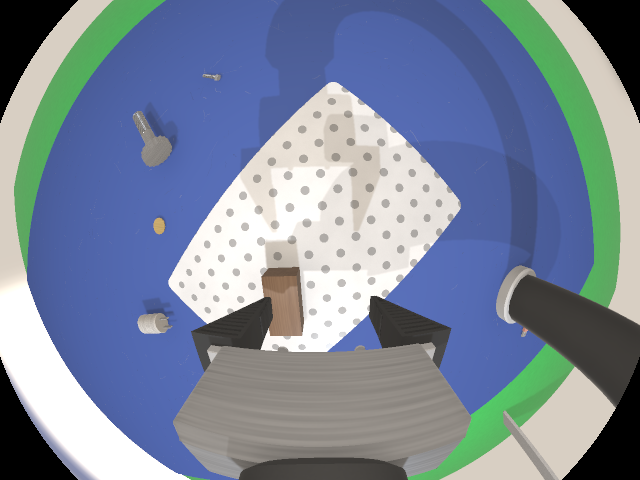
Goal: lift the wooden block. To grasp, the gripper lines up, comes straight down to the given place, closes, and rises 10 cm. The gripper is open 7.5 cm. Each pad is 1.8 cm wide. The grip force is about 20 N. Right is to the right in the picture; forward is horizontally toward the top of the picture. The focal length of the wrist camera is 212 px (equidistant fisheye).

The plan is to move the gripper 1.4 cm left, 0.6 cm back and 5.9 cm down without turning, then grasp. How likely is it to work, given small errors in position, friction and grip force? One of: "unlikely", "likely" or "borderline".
borderline

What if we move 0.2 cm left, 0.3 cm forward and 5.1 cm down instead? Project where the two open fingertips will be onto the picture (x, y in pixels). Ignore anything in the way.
[281, 282] and [356, 281]

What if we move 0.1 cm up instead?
[272, 308] and [369, 306]
